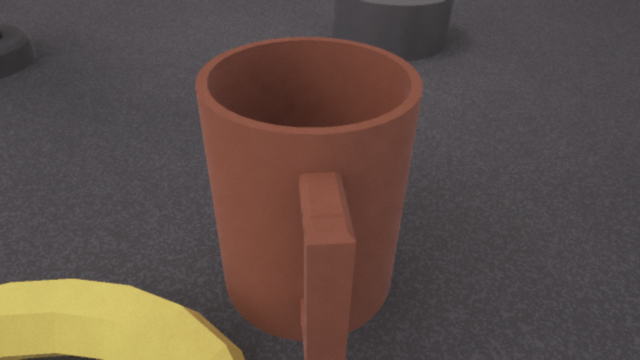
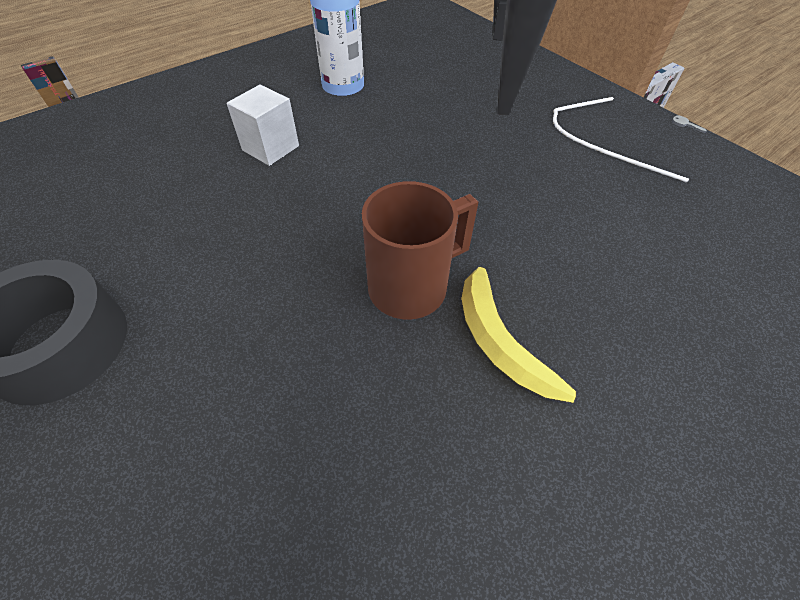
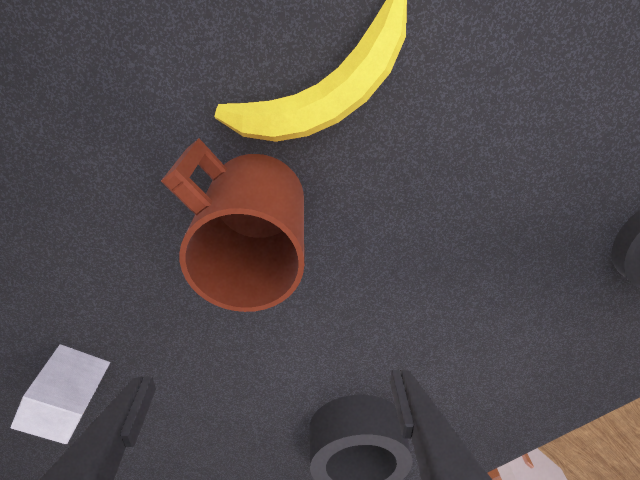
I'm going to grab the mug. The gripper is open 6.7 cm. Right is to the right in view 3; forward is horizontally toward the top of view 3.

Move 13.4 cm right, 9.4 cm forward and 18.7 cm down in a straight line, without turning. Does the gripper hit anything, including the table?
No.
